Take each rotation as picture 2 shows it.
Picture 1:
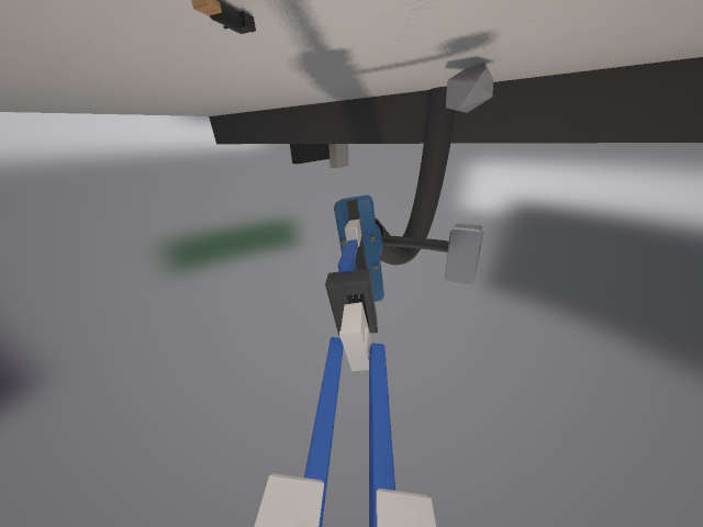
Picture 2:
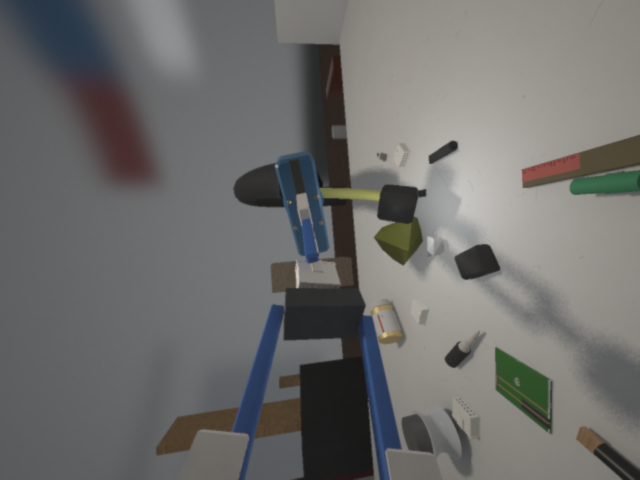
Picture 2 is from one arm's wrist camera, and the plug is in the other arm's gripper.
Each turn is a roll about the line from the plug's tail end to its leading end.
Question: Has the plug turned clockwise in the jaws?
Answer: Yes
